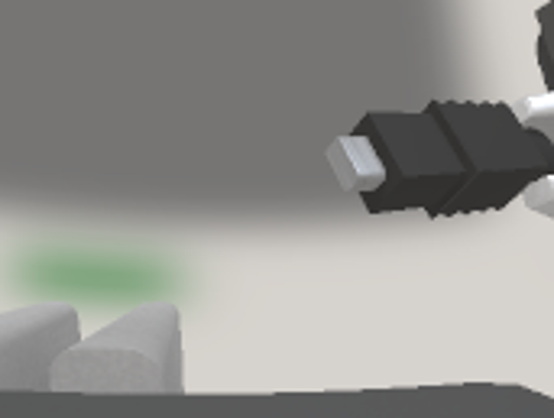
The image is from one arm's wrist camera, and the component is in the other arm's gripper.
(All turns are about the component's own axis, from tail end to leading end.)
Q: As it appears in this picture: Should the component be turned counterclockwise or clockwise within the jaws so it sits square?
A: Clockwise
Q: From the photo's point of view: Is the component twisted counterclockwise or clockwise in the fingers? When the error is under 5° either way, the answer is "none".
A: Counterclockwise
